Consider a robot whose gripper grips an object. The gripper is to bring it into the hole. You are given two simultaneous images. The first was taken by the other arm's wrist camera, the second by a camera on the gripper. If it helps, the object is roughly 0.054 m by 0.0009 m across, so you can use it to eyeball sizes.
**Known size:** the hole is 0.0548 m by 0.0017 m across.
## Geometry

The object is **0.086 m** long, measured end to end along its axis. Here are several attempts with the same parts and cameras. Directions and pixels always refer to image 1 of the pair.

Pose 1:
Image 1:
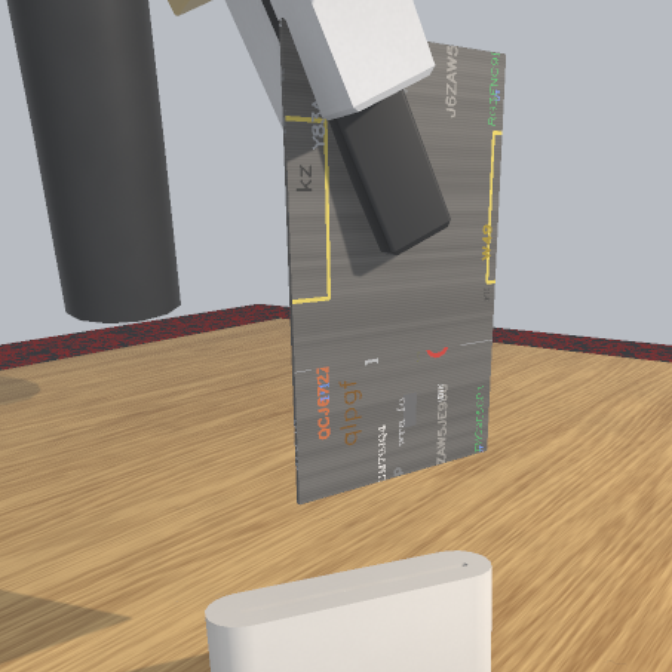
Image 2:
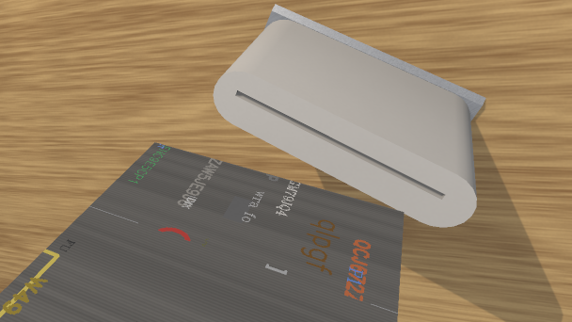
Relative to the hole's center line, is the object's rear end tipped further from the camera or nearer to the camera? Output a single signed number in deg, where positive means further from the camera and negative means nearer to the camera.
-4

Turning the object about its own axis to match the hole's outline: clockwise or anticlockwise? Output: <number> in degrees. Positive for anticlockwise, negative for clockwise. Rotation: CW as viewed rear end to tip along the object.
-15

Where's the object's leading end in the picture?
(400, 475)

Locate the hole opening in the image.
(360, 586)

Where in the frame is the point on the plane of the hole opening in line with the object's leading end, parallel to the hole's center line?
(403, 578)

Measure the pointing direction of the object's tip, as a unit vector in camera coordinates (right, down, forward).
[0.01, 0.95, 0.31]

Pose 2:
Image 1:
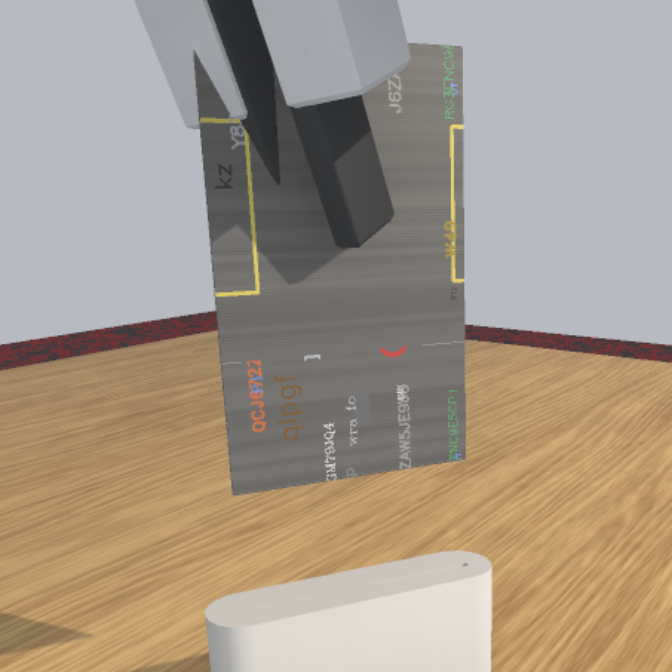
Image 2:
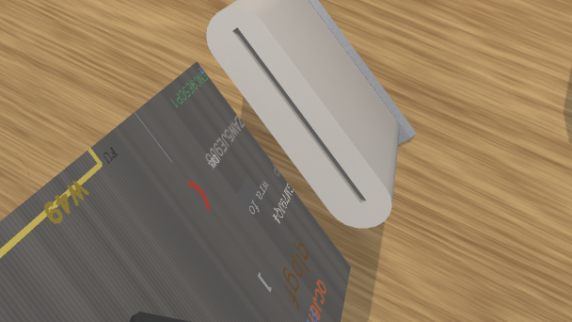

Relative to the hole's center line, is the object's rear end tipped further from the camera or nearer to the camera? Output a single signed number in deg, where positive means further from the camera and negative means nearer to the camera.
0

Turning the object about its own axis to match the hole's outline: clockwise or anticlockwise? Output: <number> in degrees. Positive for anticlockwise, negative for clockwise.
0

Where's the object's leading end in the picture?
(355, 476)

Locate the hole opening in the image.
(360, 586)

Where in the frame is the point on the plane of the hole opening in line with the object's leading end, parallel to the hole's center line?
(360, 586)

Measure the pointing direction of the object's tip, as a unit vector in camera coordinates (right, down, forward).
[0.04, 0.97, 0.24]
